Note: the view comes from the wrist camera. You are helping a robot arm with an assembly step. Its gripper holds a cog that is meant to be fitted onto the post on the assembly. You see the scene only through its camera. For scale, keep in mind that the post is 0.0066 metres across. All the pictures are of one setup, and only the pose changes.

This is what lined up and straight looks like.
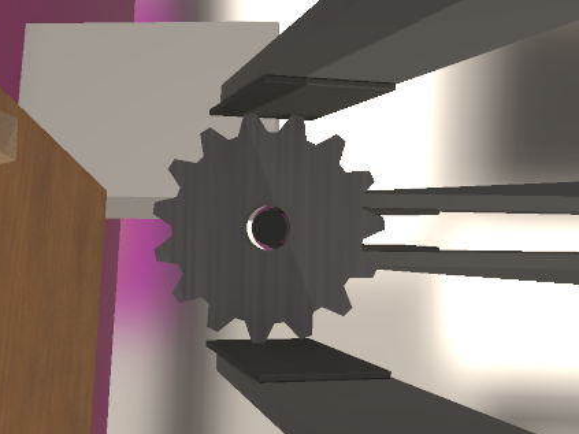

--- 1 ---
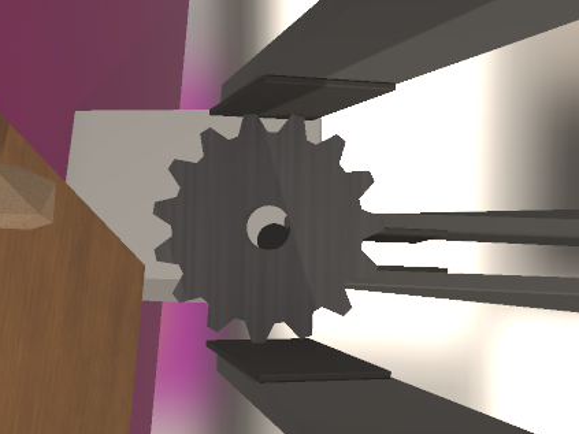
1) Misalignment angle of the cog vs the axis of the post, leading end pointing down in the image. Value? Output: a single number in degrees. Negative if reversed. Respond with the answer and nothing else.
-7
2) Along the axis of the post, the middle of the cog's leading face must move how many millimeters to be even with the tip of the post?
Can't tell exactly when looking along the axis: probably 0 to 11 mm. A side view would settle it.

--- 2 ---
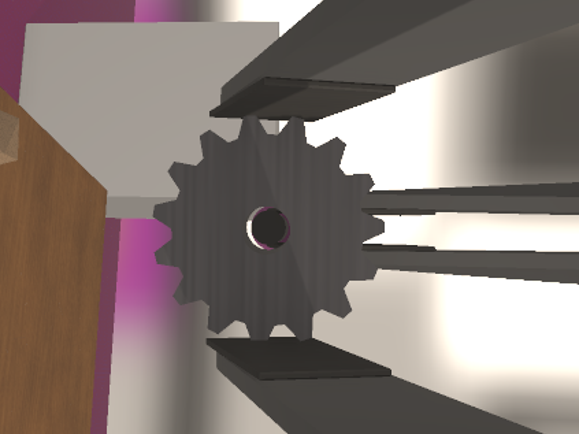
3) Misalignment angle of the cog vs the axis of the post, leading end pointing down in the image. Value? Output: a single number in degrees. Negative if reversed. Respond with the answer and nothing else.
-3
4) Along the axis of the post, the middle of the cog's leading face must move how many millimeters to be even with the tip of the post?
Can't tell exactly when looking along the axis: probably 0 to 11 mm. A side view would settle it.

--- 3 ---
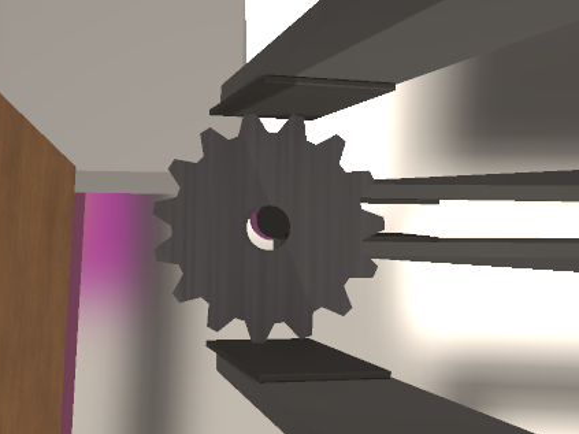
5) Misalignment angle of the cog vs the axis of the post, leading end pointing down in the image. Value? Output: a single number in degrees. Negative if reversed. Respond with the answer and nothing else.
+2
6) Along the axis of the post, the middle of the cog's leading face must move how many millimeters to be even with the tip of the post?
Can't tell exactly when looking along the axis: probably 0 to 8 mm. A side view would settle it.

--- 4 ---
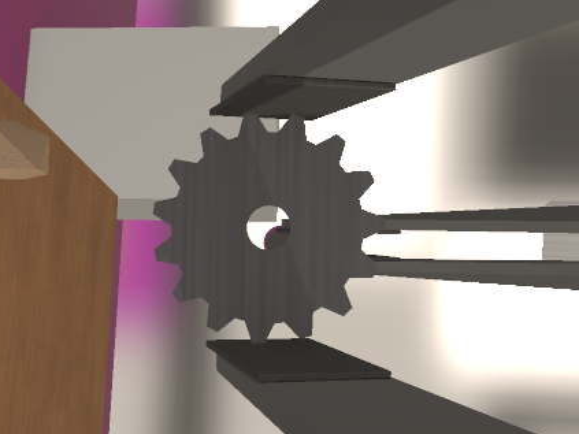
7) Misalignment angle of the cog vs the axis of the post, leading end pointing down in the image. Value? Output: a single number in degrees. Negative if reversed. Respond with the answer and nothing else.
0
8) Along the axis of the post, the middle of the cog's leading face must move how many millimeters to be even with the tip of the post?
Can't tell exactly when looking along the axis: probably 49 to 71 mm. A side view would settle it.

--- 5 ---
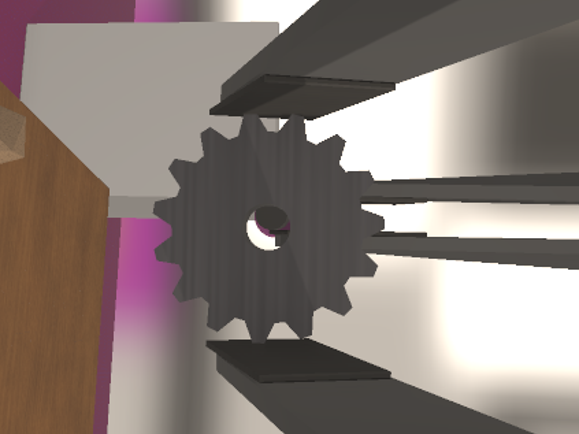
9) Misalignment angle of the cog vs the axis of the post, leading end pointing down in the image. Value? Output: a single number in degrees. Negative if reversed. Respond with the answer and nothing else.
0
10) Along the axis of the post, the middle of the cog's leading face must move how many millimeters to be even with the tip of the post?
Can't tell exactly when looking along the axis: probably 6 to 23 mm. A side view would settle it.

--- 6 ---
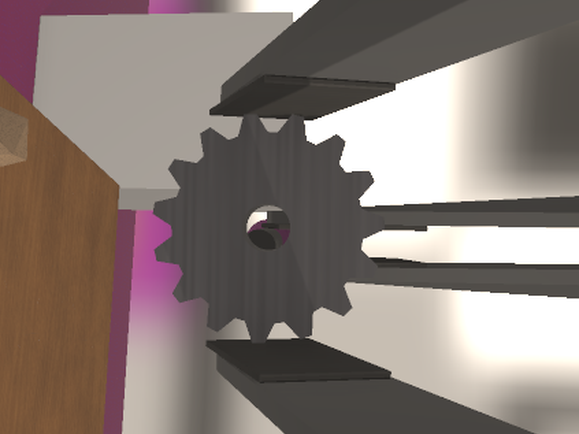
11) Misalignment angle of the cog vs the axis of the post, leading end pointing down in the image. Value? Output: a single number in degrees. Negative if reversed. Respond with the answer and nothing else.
+1
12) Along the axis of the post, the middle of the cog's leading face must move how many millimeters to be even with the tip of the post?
Can't tell exactly when looking along the axis: probably 0 to 12 mm. A side view would settle it.

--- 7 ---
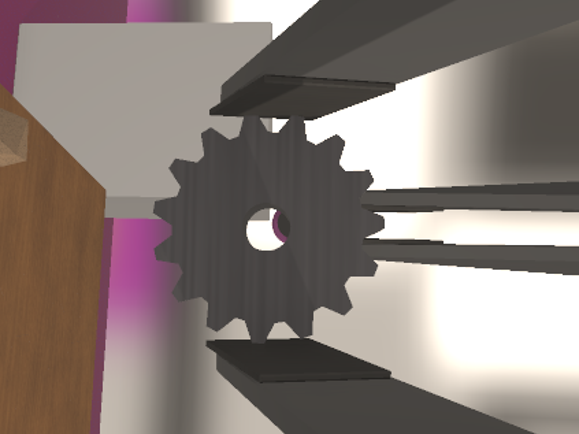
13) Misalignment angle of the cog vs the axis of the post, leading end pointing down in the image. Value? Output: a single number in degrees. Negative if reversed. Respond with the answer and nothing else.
+4
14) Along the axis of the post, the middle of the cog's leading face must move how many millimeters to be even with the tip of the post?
Can't tell exactly when looking along the axis: probably 9 to 26 mm. A side view would settle it.
